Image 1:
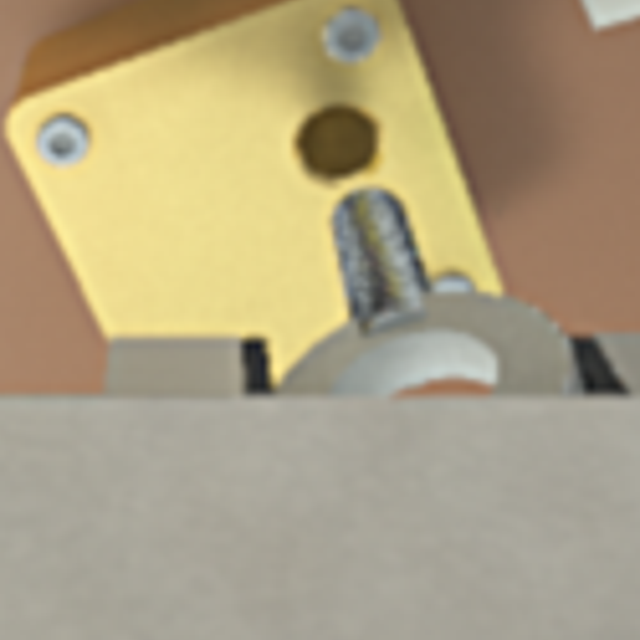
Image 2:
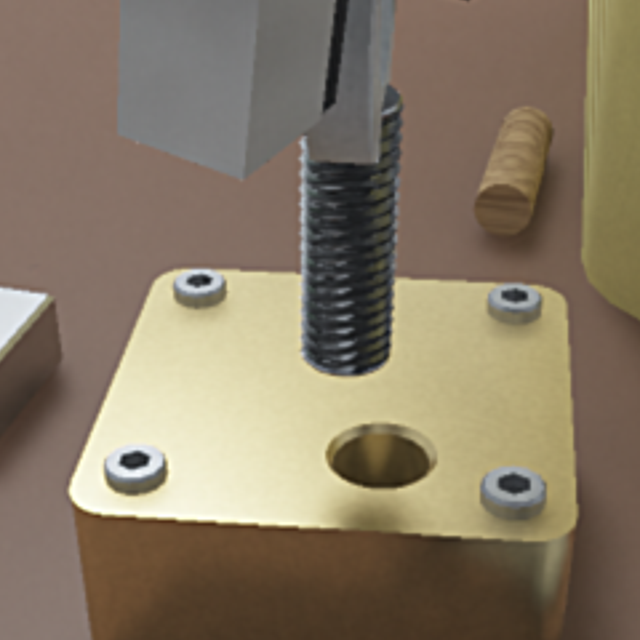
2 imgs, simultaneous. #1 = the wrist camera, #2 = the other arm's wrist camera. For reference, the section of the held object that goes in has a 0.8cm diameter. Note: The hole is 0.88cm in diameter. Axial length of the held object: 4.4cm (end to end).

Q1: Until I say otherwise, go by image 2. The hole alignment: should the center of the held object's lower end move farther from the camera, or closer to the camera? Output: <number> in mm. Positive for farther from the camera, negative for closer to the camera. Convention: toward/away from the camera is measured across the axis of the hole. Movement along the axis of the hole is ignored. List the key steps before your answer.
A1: Image 2: tip at (346, 354), hole at (381, 455)
Image 1: tip at (368, 219), hole at (339, 145)
Let g be the gap along the axis, d the offset away from image 2's camera, and s the offset to the right in image 2
s ≈ -3.2 mm
In image 2 it looks 8.6 mm out along the axis: 0.8 g + 0.59 d + 0.01 s = 8.6
In image 1 it looks 1.0 mm across the axis (right is positive): -0.98 d - 0.2 s = 1.0
Solving: g = 11.1 mm, d = -0.4 mm
So: +0.4
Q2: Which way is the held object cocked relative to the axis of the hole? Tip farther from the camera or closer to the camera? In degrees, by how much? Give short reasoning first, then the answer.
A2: If it were straight, the held object would be seen about 57° from end-on
It's seen about 57° from end-on
Its back end leans 57 - 57 = 0°
So: 0 degrees
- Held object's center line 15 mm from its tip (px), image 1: (389, 298)
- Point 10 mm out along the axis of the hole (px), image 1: (350, 190)
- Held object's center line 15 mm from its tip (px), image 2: (350, 196)
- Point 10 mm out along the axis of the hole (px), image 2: (383, 362)
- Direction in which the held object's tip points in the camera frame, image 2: [0.00, 0.80, 0.60]
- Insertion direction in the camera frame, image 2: [0.01, 0.80, 0.59]
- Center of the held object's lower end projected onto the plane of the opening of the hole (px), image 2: (345, 457)
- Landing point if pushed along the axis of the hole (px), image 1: (355, 168)
